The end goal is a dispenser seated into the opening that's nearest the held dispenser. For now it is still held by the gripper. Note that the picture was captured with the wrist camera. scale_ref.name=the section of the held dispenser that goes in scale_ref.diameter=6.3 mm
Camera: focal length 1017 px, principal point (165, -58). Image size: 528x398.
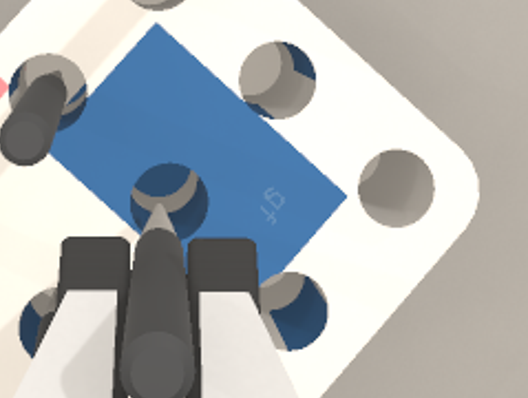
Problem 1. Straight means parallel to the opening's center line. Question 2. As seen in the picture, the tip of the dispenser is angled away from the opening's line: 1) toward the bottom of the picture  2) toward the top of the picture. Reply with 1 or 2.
1
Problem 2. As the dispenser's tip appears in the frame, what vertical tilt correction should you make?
Tip tilted up
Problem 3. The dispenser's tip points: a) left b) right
b
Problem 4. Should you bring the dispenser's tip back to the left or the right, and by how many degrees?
The left, 3°
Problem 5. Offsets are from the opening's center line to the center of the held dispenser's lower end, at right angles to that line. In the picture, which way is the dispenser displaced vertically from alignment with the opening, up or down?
Down
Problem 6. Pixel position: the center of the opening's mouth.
(169, 202)
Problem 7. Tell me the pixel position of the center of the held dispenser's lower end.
(159, 206)
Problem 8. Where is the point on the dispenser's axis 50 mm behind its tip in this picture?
(158, 275)
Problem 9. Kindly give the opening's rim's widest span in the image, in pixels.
80 px
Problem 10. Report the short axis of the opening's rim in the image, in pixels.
78 px
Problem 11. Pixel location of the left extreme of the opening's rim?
(129, 203)
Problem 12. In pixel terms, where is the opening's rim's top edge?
(169, 162)
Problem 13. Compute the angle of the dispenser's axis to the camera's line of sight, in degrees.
9°
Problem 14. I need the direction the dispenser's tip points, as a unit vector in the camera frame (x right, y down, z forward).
[0.00, 0.09, 1.00]
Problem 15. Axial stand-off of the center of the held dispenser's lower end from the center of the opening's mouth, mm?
Can't tell exactly from nearly end-on: roughly 0 to 17 mm. A look from the side would settle it.
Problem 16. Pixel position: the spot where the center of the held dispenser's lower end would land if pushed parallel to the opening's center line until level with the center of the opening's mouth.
(159, 206)
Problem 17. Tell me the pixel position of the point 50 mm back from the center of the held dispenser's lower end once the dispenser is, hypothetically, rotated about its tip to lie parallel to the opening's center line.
(180, 298)
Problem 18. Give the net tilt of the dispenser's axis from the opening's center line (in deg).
4°
